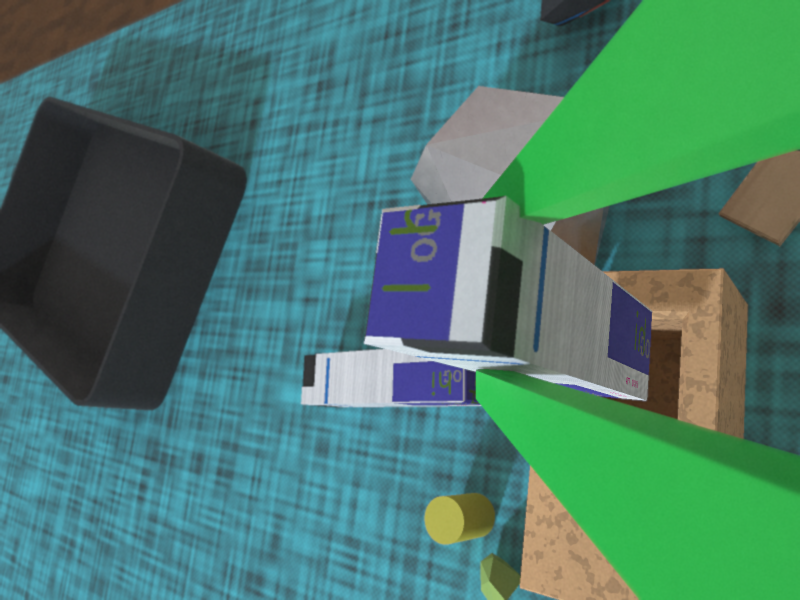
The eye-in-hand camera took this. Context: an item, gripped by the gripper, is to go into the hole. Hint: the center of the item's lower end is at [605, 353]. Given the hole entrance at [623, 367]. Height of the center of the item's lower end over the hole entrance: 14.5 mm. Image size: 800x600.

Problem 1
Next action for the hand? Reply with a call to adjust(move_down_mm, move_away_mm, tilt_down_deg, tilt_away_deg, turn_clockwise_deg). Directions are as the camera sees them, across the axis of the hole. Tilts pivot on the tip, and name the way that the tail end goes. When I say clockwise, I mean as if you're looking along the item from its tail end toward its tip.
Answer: adjust(1.4, -0.5, 1, 0, 0)
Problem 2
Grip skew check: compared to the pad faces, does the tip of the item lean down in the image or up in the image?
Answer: down
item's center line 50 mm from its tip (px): [508, 308]
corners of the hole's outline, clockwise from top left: [577, 316], [681, 318], [675, 424], [570, 412]
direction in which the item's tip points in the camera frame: [0.58, 0.21, 0.79]
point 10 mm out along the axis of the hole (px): [611, 362]
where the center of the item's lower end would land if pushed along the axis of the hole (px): [624, 361]
